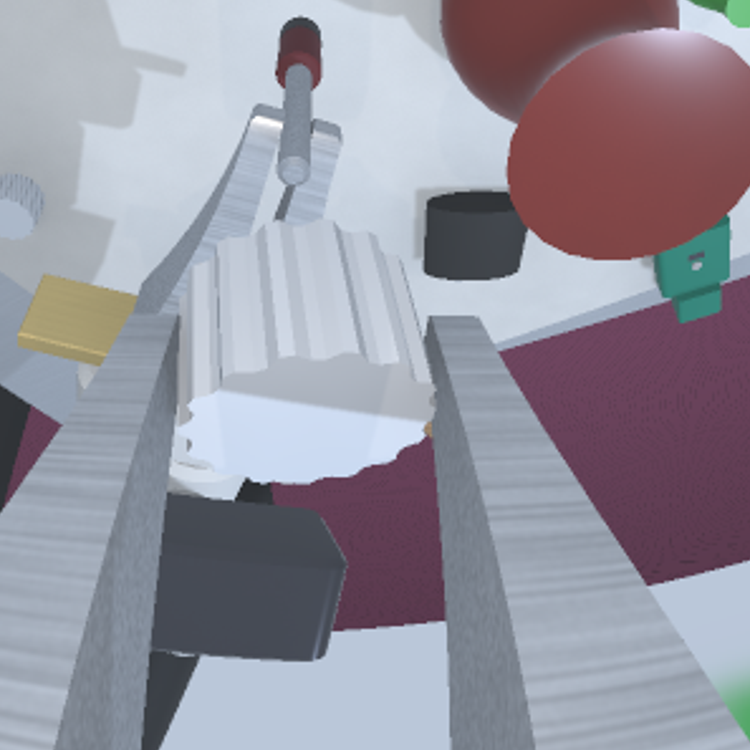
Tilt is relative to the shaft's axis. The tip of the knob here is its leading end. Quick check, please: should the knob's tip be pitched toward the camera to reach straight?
No
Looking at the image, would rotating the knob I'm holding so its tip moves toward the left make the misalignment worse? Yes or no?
Yes
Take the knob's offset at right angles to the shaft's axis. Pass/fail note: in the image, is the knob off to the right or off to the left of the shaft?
Off to the right
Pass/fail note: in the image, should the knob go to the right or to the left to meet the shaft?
To the left
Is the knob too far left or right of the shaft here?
right
